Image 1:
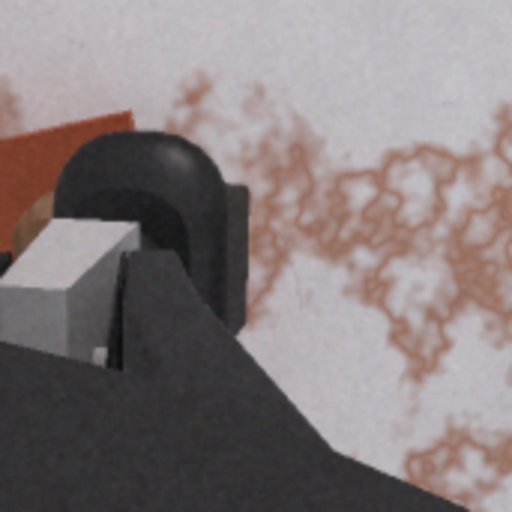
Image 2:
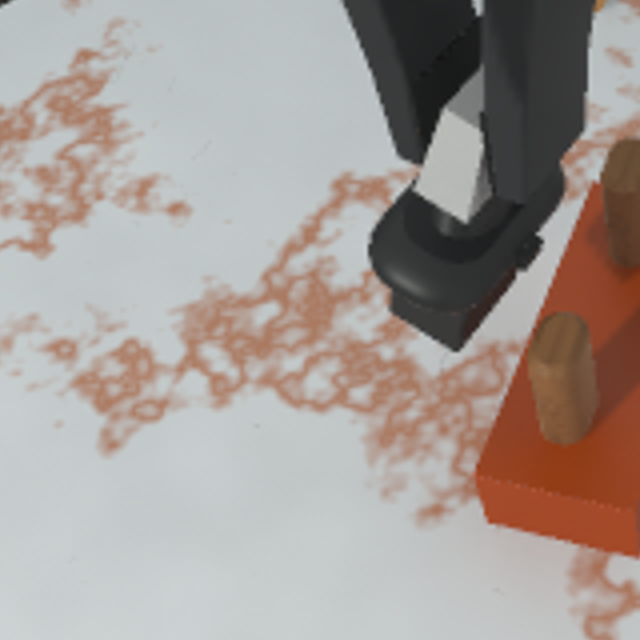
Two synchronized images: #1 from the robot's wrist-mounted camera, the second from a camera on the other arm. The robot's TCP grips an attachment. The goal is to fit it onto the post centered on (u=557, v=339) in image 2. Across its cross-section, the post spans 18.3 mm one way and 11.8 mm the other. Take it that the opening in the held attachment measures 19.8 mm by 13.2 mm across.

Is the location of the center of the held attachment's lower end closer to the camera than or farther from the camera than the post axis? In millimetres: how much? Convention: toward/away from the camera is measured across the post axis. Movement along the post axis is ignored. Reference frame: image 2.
15.7 mm farther
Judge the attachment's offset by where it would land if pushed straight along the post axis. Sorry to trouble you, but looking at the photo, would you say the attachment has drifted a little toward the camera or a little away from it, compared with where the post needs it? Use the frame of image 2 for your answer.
away
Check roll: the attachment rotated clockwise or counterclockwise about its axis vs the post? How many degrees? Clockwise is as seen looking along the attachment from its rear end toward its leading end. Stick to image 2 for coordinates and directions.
13° clockwise
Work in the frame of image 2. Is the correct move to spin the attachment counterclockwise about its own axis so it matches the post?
Yes
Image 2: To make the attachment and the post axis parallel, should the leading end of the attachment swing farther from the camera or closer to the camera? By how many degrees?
9° closer
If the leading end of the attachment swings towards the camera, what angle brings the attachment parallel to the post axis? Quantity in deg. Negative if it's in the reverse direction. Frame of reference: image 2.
9
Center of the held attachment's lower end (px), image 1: [195, 253]
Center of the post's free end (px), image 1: [48, 259]
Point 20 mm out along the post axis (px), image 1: [35, 279]
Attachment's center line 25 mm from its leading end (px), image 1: [151, 287]
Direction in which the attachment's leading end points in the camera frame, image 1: [0.20, -0.31, 0.93]
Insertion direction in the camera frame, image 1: [-0.09, -0.27, 0.96]
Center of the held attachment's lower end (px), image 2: [453, 294]
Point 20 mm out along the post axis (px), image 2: [547, 282]
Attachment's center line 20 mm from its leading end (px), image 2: [463, 243]
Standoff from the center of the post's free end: 3.3 mm
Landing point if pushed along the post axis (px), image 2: [455, 303]
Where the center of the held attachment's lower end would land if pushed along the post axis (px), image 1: [195, 250]
